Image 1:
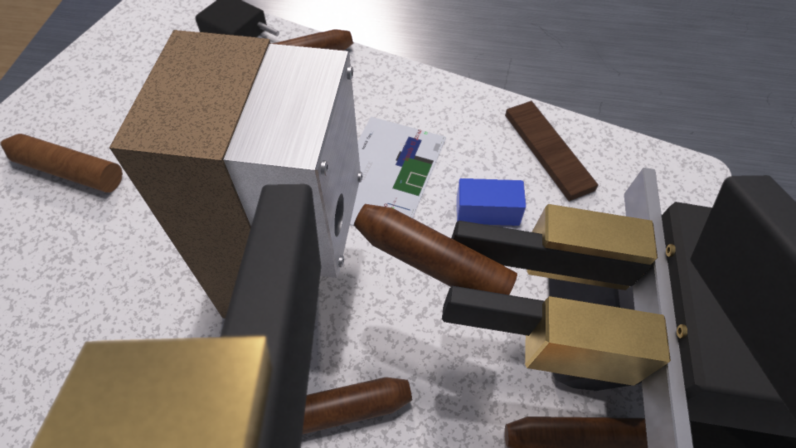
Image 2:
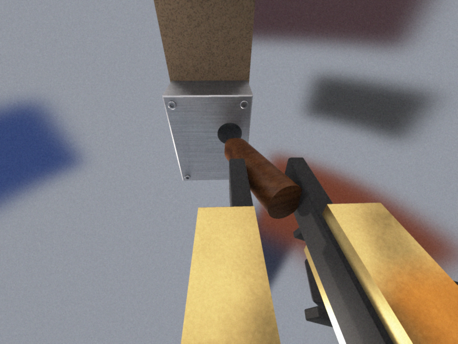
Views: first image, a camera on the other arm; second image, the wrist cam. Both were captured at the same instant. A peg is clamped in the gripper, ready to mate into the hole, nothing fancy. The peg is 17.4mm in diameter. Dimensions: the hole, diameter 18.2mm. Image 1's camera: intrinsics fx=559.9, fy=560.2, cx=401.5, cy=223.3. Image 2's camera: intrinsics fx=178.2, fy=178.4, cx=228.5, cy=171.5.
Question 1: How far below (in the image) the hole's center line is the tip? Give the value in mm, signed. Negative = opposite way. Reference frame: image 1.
-1
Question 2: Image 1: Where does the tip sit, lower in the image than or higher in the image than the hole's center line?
Higher
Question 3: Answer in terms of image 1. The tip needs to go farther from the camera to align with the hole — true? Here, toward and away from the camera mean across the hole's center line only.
Yes
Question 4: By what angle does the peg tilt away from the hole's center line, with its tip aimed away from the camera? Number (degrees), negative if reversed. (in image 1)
0
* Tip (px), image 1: (359, 214)
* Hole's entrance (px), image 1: (339, 215)
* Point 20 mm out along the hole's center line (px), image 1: (387, 220)
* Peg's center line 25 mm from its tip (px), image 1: (414, 243)
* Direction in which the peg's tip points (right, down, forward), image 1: [-0.88, -0.46, 0.06]
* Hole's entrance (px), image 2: (229, 134)
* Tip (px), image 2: (231, 144)
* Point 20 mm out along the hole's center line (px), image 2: (230, 150)
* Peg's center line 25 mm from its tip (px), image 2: (245, 159)
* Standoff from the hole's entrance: 9 mm
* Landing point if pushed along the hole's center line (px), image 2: (230, 138)
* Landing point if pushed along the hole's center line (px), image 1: (338, 212)
